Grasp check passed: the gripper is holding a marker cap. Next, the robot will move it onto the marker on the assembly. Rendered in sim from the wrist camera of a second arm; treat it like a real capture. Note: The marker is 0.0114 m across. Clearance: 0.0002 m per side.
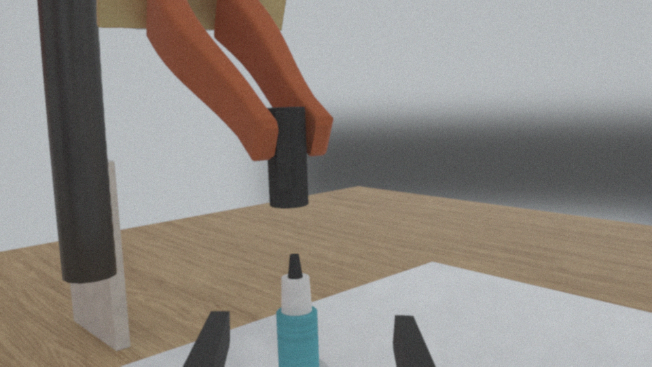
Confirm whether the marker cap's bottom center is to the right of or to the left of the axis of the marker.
left
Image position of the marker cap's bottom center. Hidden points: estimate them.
(289, 204)
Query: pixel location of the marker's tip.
(294, 254)
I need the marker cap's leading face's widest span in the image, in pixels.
39
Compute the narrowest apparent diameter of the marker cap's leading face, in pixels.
7
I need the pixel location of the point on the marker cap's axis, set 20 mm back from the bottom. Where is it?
(286, 150)
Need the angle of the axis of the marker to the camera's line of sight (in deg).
74.7
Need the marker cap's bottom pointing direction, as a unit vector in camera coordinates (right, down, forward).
[0.03, 0.99, 0.15]
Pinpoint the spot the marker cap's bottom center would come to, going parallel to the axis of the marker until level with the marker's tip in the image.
(291, 252)
